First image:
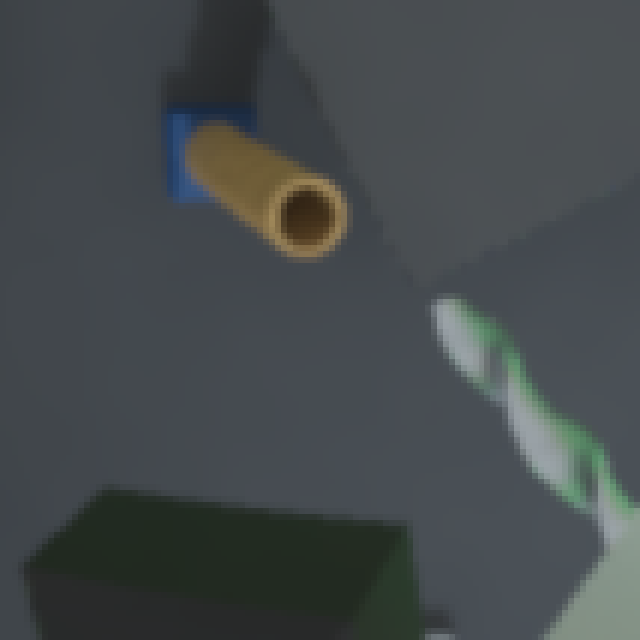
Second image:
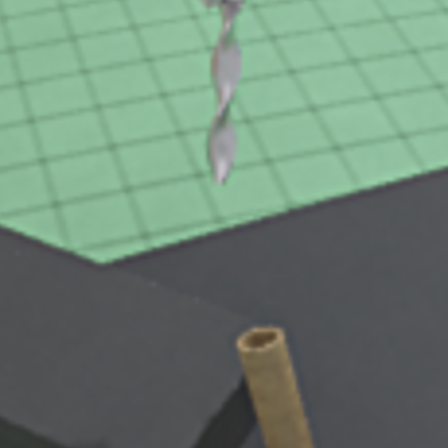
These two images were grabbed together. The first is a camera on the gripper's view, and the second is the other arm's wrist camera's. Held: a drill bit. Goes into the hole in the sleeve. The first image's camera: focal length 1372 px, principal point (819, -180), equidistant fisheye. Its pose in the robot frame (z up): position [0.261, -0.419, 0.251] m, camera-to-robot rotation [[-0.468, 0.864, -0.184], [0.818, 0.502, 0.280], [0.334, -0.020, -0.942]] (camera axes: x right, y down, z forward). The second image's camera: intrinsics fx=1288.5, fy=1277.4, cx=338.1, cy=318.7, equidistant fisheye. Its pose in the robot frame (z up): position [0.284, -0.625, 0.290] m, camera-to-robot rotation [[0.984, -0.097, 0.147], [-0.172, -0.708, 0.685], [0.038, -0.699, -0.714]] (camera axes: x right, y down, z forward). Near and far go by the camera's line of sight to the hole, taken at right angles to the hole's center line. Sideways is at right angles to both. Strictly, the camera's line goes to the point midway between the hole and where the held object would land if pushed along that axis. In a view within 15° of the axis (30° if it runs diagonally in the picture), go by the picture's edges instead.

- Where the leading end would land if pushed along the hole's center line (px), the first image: (325, 228)
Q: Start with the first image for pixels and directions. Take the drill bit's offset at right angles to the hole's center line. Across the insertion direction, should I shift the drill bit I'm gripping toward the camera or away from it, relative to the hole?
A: I should shift it toward the camera.
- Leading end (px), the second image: (219, 181)
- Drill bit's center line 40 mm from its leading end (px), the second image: (228, 20)
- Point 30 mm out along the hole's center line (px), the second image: (231, 236)
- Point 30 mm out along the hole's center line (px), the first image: (390, 271)
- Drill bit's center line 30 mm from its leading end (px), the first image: (582, 472)
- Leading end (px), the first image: (457, 313)
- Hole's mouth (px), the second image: (259, 339)
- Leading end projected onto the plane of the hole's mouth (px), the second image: (260, 332)
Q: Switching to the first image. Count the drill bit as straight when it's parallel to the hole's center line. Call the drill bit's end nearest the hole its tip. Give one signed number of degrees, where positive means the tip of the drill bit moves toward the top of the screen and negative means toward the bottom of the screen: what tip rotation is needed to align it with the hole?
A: -16
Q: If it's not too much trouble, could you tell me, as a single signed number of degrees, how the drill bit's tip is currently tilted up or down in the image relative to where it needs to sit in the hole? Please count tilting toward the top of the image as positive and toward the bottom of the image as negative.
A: +16°
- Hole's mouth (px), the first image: (307, 217)
